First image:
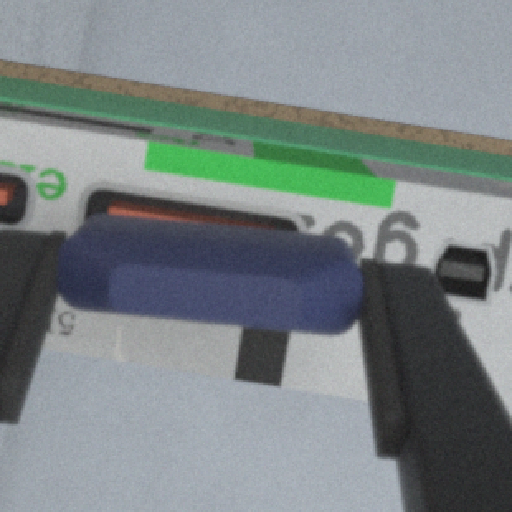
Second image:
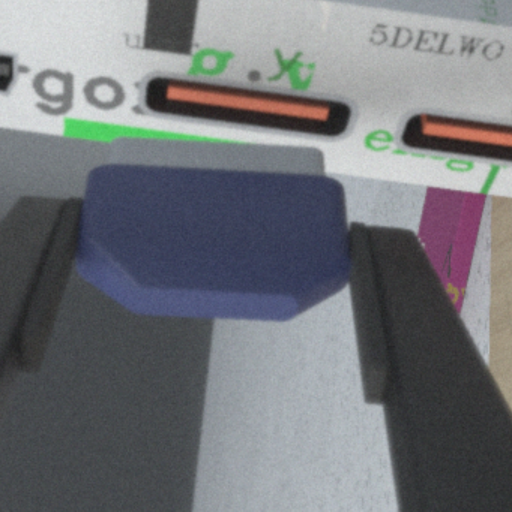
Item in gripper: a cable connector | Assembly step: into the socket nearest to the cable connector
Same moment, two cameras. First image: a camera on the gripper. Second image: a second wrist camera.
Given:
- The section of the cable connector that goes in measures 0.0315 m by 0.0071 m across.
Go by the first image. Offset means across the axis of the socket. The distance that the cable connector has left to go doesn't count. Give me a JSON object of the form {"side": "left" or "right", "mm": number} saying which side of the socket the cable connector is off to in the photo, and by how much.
{"side": "right", "mm": 4.1}
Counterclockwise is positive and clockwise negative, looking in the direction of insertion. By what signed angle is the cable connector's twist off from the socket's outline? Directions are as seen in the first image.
+4°
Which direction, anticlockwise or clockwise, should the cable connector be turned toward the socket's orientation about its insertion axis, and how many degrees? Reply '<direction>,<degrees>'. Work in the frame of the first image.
clockwise,4
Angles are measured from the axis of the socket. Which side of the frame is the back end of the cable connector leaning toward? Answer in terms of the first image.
Left
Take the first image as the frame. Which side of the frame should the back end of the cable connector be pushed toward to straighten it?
Right
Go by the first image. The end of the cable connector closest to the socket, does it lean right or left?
It leans right.
